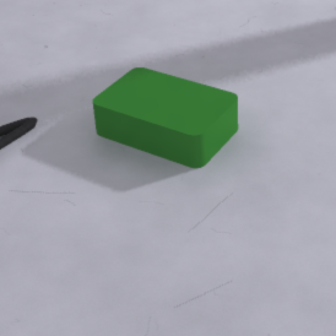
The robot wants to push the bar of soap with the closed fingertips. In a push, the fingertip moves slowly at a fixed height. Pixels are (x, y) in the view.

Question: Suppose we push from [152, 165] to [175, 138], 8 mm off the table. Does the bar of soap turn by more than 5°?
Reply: Yes.
